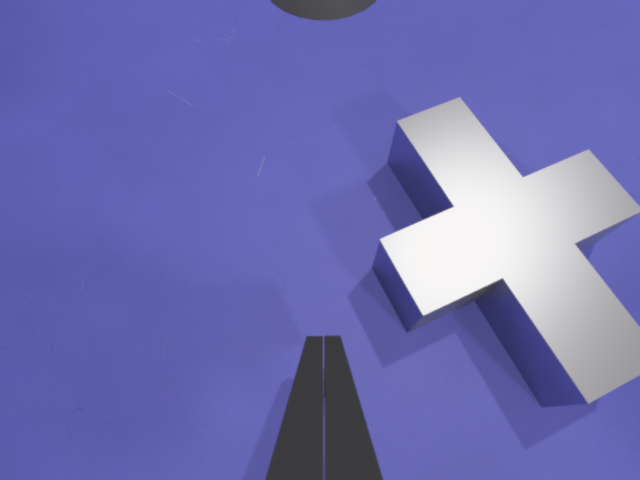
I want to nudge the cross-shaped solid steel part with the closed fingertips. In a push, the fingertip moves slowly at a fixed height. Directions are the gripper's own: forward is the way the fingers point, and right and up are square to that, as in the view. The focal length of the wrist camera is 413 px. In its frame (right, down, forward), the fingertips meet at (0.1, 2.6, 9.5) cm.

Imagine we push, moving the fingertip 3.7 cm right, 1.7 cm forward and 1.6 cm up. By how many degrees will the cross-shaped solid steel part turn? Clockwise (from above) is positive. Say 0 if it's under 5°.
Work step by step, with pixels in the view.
The push goes from (323, 353) to (467, 257).
In the view, it goes mostly right.
The center of mass is at (497, 241). Projected to the push's height, it's at (502, 236).
The push's line passes through the center of mass.
Pushing right, through the center of mass, slides it with almost no turn.
Answer: 0

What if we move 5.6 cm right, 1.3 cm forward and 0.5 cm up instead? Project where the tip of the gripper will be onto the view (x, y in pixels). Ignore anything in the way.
(544, 305)
